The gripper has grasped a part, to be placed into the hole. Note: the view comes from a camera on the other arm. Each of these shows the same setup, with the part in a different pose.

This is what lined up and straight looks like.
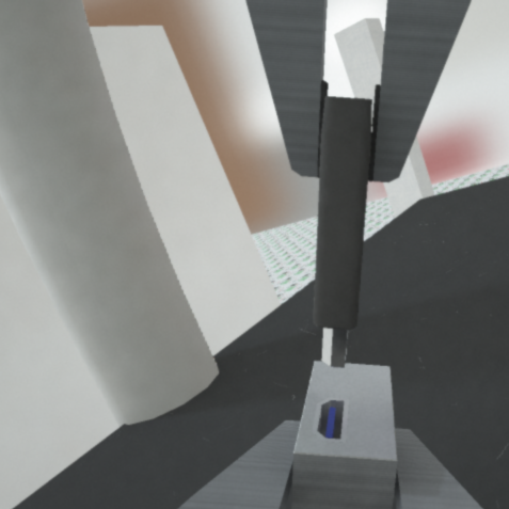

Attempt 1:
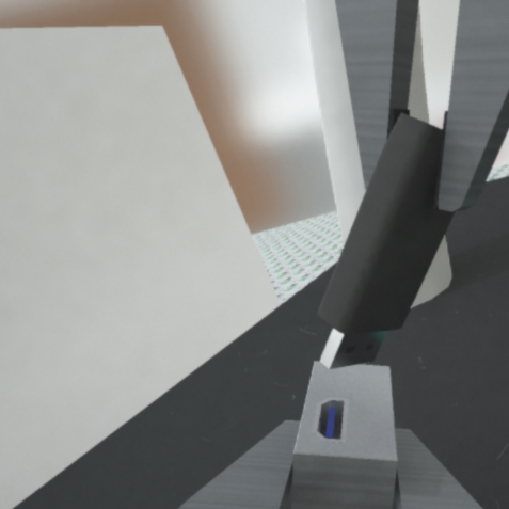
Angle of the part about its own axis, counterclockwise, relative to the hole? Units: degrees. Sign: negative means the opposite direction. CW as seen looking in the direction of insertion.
-42

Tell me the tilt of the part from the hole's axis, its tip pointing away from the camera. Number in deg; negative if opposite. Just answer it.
0

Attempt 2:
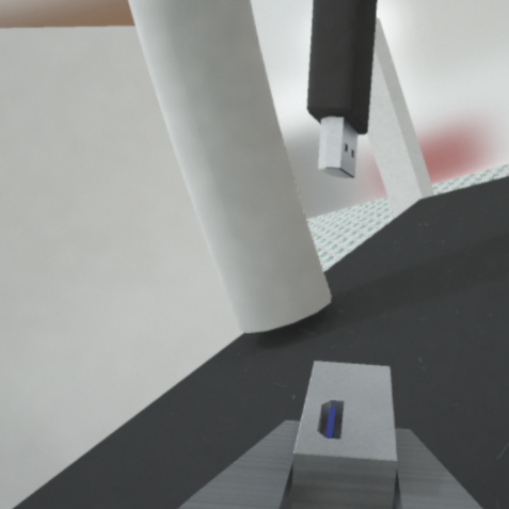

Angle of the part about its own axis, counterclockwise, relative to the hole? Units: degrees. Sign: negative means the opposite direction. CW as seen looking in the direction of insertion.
-10

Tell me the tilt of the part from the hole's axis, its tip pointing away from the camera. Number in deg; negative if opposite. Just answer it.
-13

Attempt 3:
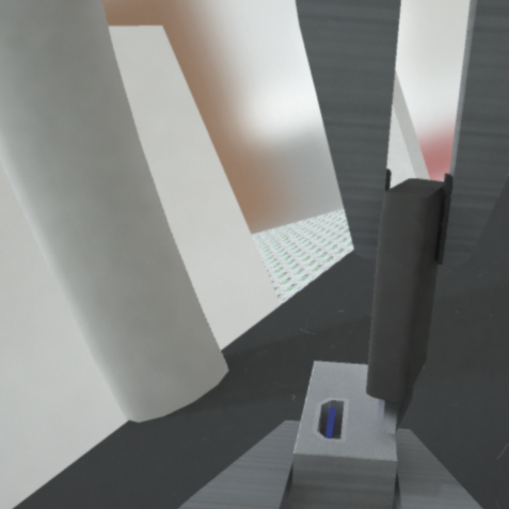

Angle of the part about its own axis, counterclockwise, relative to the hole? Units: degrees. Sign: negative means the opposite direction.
-18

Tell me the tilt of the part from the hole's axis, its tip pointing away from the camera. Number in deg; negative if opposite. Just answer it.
3

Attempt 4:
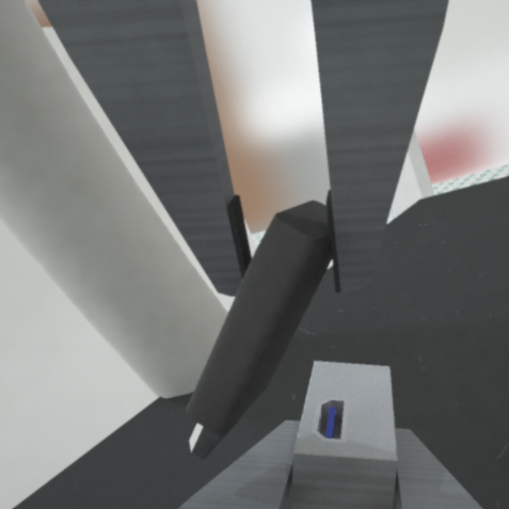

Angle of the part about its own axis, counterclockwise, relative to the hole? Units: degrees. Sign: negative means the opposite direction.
-14

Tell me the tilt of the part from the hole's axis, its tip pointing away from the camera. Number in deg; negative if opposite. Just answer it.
9

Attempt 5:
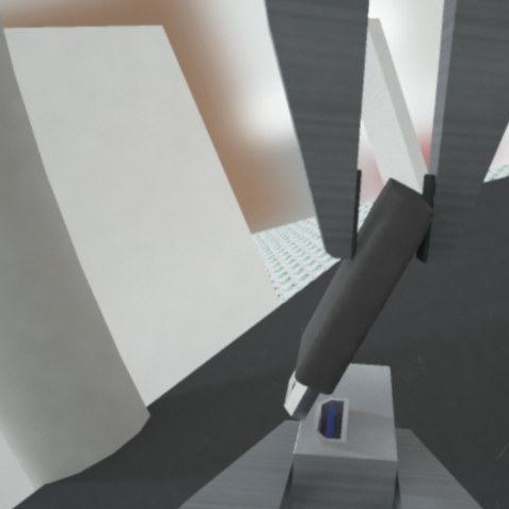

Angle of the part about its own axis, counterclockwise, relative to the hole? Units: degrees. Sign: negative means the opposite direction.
3

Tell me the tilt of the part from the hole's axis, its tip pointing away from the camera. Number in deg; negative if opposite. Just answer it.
4

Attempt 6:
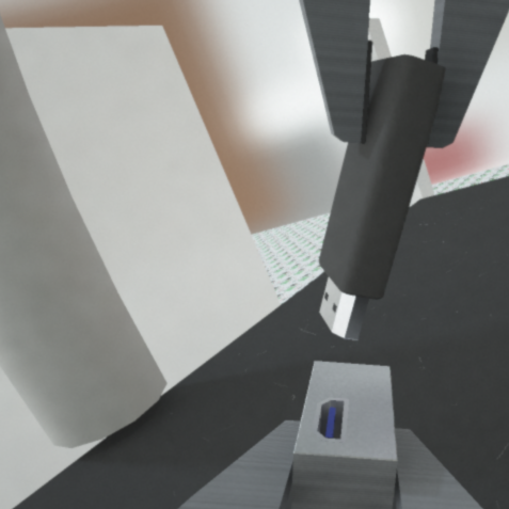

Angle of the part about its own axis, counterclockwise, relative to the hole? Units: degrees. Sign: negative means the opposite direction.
19

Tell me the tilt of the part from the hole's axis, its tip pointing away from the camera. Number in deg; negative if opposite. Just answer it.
-3

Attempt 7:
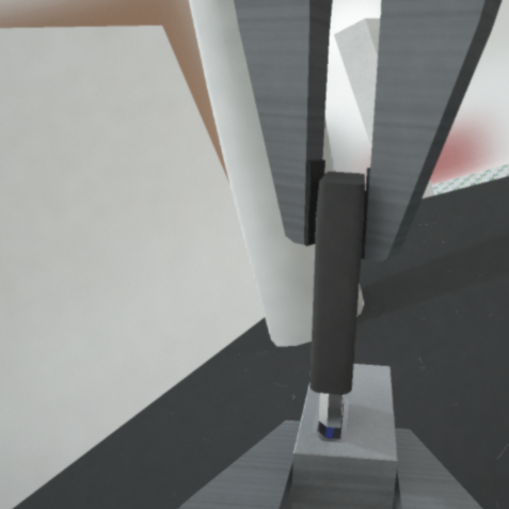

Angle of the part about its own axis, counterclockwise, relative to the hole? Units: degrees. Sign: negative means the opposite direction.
0

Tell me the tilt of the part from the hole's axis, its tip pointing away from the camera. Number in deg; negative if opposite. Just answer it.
0
